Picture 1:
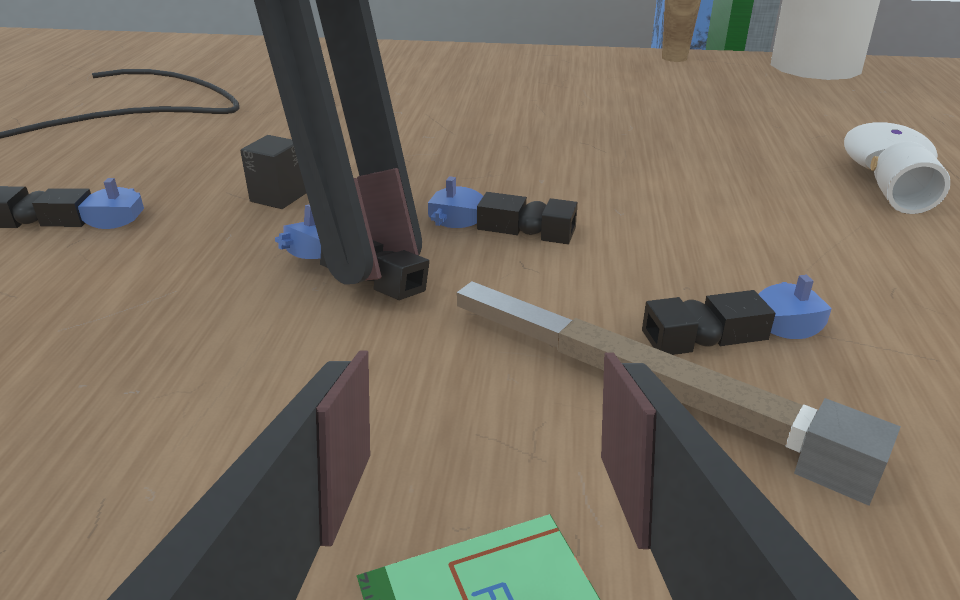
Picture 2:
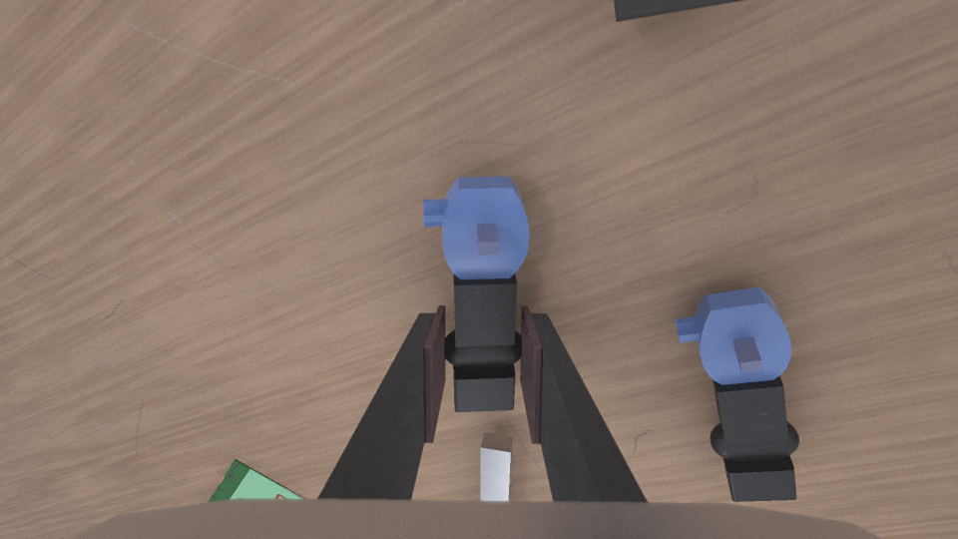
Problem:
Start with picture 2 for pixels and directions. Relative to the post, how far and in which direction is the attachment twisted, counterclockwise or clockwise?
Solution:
It's twisted 14.6° counterclockwise.
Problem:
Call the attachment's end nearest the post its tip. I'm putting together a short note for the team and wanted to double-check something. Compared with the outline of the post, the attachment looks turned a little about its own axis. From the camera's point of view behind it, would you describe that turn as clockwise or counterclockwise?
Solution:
Counterclockwise
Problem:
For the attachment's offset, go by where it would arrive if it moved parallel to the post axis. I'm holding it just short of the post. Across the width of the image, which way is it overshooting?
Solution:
To the left.
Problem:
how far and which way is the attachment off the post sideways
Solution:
4.5 mm left
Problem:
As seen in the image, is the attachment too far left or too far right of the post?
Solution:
Too far left
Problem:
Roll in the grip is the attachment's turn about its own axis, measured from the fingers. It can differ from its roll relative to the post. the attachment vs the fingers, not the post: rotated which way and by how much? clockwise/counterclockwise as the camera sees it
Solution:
counterclockwise, 3.8°
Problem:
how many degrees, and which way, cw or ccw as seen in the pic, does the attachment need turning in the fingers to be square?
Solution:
3.8° cw
